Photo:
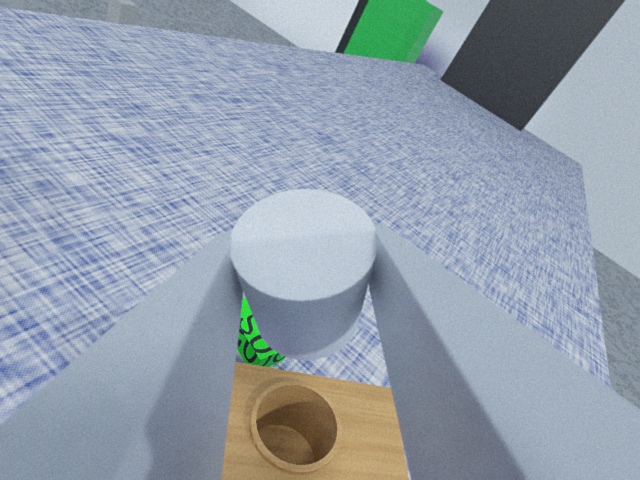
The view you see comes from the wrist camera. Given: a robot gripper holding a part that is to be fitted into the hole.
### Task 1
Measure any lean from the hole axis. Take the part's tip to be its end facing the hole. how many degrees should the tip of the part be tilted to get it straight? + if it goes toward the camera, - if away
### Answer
+17.2°
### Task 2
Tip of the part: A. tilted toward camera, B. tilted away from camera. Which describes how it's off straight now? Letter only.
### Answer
B
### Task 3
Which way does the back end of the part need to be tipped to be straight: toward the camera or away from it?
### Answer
The back end needs to be tipped away from the camera.
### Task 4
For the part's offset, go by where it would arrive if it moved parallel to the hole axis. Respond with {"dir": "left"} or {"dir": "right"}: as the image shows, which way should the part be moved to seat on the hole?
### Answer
{"dir": "right"}
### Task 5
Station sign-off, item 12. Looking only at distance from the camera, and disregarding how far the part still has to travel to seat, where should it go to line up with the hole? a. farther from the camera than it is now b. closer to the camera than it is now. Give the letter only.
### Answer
a
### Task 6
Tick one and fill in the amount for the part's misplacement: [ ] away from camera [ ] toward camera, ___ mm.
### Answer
Toward camera, 7.2 mm
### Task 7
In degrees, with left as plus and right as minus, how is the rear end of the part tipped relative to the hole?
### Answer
+11.6°
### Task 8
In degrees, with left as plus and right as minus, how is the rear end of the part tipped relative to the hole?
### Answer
+11.6°
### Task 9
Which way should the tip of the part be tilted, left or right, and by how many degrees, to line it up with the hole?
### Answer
Left, 11.6 degrees
